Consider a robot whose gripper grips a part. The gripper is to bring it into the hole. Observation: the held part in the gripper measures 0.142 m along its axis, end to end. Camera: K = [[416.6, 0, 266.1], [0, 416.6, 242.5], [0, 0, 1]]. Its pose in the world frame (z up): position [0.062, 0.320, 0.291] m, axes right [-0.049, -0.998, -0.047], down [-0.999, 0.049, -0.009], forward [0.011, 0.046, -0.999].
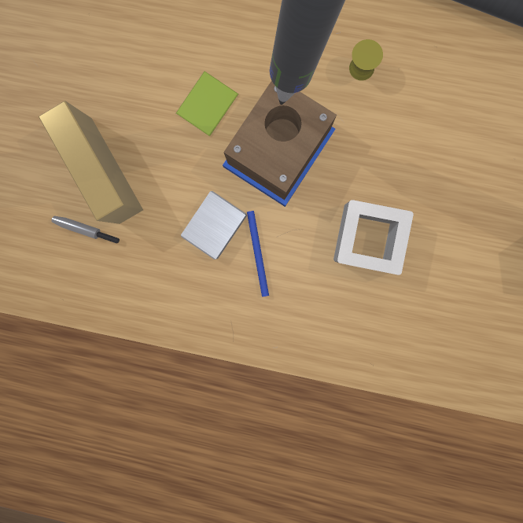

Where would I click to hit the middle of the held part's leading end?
(281, 103)
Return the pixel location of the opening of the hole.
(283, 123)
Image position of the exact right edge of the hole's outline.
(301, 124)
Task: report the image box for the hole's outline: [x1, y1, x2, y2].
[264, 105, 301, 141]
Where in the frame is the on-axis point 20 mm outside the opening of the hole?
(284, 109)
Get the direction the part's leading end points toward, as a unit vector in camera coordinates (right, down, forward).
[-0.07, 0.02, 1.00]
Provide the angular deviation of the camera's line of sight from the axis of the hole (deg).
20°
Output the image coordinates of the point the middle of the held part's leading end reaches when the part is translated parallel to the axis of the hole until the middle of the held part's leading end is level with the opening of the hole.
(281, 109)
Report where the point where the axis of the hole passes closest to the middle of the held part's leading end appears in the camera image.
(283, 118)
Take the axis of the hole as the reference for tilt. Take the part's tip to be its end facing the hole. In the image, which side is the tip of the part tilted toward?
Left
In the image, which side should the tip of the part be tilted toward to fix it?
Right
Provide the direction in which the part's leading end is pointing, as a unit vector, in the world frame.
[0.00, 0.12, -0.99]
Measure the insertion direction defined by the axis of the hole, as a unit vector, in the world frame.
[-0.06, 0.04, -1.00]
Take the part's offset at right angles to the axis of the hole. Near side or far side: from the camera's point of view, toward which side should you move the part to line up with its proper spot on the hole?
Near side
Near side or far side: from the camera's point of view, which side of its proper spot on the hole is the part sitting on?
Far side
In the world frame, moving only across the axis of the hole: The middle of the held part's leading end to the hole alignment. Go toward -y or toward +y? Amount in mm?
-y, 1 mm
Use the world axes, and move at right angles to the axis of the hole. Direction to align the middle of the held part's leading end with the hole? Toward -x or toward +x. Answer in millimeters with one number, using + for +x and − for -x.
-8
